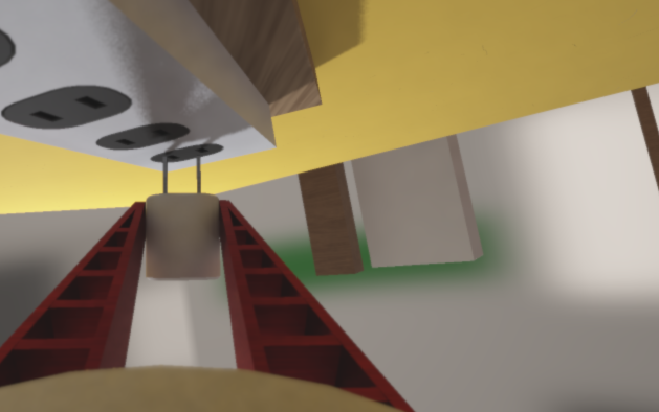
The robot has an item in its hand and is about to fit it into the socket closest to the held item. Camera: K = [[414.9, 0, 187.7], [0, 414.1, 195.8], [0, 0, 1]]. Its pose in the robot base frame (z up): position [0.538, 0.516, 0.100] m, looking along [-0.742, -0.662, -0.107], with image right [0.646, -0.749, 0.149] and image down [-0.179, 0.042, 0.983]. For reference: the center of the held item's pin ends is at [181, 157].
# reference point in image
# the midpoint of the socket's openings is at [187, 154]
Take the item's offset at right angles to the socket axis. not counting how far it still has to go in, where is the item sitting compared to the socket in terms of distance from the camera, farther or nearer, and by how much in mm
nearer, 5.5 mm

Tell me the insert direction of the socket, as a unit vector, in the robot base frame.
[0.00, 0.00, -1.00]

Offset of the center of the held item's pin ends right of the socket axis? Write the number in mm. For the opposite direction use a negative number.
-2.3

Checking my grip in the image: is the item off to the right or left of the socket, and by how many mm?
Left, 2.3 mm

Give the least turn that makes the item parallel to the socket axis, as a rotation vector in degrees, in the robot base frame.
[7, 3, 0]

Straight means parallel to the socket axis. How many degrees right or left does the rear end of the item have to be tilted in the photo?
8° right.

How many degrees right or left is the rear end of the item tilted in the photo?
8° left.

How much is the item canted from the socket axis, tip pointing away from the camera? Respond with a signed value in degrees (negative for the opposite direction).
2

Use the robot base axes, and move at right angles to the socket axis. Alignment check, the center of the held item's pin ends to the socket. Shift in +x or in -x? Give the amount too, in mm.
-x, 2.6 mm

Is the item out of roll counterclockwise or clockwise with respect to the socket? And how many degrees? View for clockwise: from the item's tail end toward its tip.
clockwise, 22°

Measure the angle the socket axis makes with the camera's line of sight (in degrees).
78°

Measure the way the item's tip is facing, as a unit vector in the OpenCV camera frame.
[-0.01, -0.99, 0.15]

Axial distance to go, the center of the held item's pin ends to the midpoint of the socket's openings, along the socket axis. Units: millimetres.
2.0 mm

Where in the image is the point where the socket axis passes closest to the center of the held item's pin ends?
[187, 158]

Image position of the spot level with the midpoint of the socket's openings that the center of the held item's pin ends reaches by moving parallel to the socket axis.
[181, 151]

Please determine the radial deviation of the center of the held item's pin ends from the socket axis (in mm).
6.0 mm
